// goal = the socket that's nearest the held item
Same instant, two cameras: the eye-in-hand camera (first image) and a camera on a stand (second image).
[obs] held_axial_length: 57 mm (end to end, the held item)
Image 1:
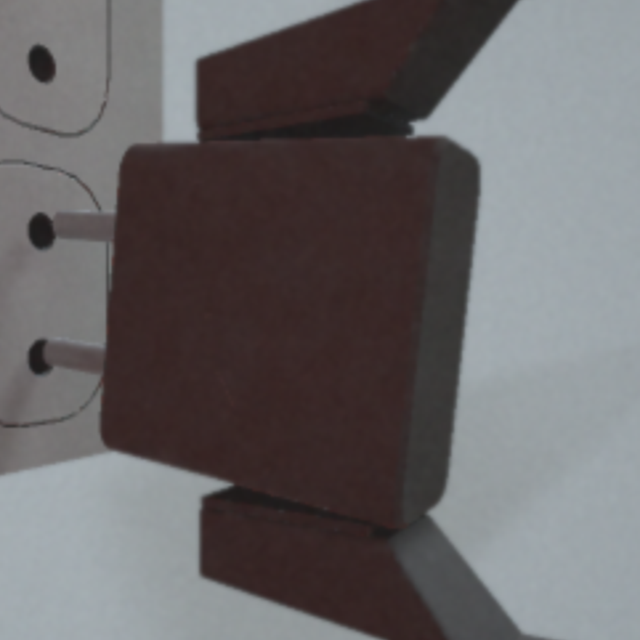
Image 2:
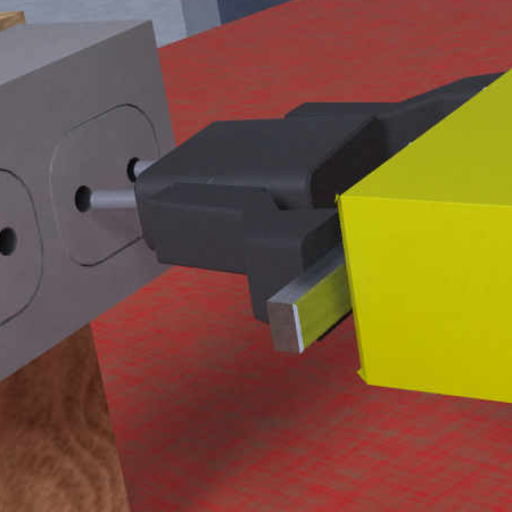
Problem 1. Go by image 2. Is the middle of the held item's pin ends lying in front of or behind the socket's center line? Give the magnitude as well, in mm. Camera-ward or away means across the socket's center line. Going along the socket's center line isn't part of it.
1.0 mm in front
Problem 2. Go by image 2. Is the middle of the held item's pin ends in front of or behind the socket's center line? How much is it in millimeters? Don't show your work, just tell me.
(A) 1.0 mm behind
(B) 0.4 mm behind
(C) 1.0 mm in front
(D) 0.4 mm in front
C
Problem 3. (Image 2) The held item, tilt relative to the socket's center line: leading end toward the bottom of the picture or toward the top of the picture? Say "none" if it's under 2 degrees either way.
down
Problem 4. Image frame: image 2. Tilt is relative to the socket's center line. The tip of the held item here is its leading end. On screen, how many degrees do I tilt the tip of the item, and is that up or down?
2.5°, up
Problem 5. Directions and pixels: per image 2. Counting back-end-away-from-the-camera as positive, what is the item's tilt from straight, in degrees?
5.9 degrees
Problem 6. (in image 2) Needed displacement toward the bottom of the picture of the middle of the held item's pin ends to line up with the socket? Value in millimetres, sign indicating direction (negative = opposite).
-0.1
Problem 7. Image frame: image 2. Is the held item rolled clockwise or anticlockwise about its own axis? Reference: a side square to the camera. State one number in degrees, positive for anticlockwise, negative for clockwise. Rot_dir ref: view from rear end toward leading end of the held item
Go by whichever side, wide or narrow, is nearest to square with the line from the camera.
19.9
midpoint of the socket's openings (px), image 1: [41, 295]
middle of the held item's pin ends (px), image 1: [55, 287]
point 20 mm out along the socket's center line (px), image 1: [146, 292]
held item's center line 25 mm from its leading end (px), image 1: [194, 304]
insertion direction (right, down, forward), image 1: [-0.81, 0.00, 0.59]
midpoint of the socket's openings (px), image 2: [109, 184]
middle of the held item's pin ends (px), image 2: [116, 185]
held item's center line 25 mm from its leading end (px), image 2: [215, 182]
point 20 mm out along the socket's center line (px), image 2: [182, 186]
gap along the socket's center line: 2.7 mm
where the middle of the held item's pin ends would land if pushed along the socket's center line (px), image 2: [106, 184]
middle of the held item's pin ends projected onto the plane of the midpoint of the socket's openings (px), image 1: [42, 288]
